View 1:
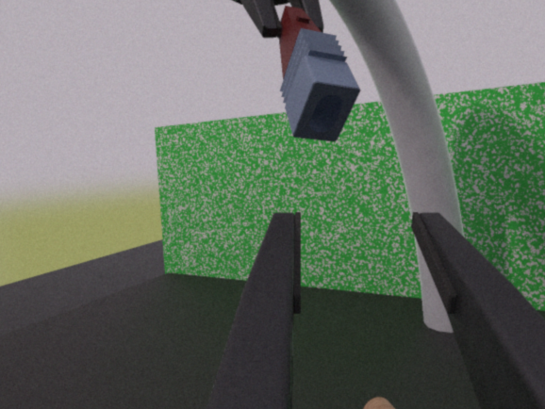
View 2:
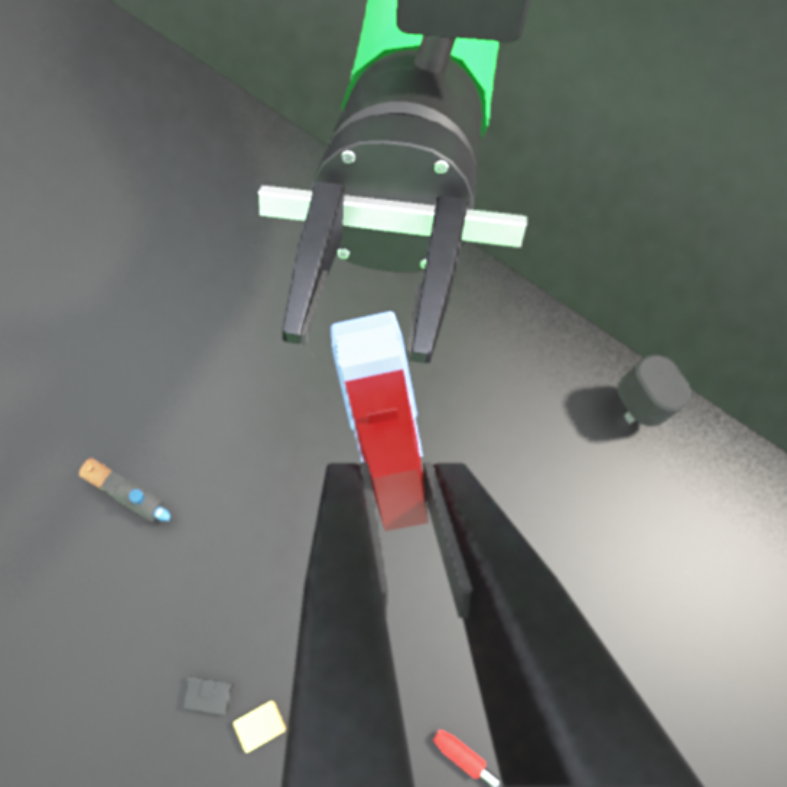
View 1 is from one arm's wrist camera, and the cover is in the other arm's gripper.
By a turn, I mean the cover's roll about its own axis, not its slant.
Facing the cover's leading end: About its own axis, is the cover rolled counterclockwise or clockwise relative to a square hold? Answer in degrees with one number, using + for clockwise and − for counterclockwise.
13
